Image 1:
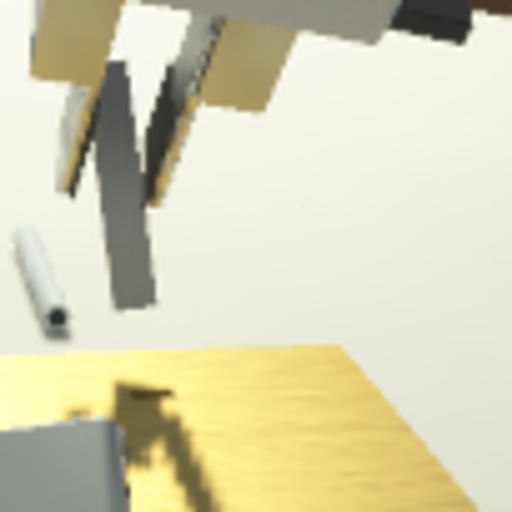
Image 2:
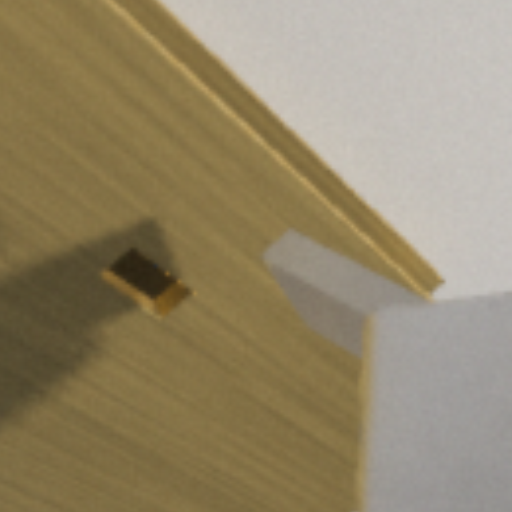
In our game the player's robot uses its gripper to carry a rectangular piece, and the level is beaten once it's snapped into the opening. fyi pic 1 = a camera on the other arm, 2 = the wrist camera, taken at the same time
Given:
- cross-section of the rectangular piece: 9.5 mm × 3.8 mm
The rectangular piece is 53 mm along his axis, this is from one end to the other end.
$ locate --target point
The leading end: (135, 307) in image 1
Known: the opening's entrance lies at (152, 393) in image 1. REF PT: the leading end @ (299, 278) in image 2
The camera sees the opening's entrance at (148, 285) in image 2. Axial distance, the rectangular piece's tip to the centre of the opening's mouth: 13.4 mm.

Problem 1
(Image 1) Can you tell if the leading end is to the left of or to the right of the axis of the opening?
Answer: Left
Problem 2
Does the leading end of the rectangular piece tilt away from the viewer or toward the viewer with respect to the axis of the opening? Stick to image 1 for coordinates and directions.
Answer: Toward
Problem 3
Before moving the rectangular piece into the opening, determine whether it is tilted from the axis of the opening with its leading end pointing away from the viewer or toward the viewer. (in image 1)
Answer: Toward
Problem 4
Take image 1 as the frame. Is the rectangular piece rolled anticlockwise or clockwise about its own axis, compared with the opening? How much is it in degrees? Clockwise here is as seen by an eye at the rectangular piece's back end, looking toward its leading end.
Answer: Clockwise, 14°
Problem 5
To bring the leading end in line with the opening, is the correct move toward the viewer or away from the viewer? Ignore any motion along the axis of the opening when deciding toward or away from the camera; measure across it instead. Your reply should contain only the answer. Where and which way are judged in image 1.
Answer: Toward
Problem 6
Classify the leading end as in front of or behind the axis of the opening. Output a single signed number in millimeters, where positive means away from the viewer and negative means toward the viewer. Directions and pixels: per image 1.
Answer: 11.9
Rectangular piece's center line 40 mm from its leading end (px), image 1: (112, 123)
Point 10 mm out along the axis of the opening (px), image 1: (159, 352)
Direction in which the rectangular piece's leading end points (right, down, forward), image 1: [0.14, 0.94, 0.32]
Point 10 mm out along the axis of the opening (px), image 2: (184, 352)
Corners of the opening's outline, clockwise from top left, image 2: (100, 276), (132, 249), (193, 293), (162, 319)
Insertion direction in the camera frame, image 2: [-0.48, -0.68, 0.55]
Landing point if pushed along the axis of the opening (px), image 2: (243, 191)
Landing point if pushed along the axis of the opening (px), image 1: (126, 361)
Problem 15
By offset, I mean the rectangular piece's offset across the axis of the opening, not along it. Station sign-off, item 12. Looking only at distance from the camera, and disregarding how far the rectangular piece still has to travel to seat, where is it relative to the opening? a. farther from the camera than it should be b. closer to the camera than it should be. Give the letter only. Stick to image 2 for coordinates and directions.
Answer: b
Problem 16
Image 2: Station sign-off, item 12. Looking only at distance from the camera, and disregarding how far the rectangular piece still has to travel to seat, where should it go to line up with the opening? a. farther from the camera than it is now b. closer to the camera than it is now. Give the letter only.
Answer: a
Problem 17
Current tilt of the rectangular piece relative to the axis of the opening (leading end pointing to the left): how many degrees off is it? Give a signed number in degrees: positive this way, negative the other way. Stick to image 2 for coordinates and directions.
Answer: 17
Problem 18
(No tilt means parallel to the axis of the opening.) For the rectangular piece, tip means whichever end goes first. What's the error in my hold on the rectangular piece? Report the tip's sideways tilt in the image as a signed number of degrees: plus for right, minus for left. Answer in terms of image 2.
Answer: -17°
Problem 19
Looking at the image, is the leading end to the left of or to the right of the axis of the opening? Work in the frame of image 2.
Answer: Right
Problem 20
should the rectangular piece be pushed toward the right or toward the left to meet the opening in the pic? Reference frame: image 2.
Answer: toward the left
